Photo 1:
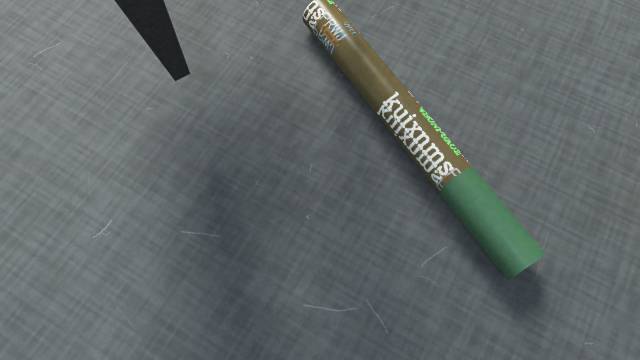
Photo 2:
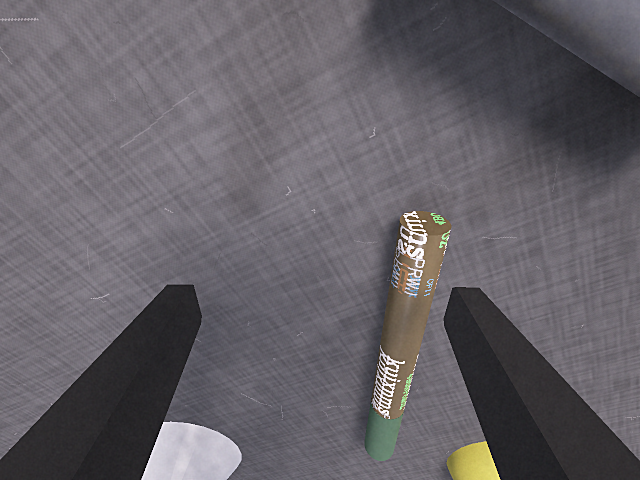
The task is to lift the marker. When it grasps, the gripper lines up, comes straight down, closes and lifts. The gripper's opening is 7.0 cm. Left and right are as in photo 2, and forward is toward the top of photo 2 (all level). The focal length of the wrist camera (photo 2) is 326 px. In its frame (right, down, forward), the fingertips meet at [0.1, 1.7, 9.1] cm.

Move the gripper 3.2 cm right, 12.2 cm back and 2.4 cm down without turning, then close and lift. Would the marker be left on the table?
No

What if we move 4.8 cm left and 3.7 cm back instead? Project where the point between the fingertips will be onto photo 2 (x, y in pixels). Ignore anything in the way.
[181, 381]
